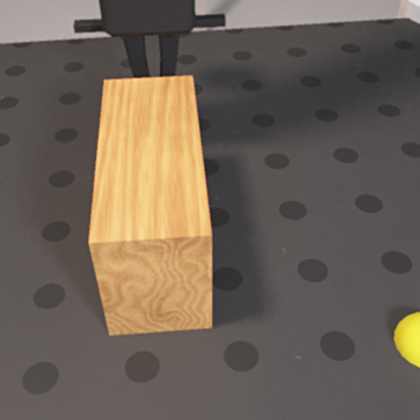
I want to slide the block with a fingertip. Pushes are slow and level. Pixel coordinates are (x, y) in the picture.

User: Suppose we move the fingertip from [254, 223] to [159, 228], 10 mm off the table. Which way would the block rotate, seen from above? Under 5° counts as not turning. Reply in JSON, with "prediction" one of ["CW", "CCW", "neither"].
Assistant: {"prediction": "neither"}
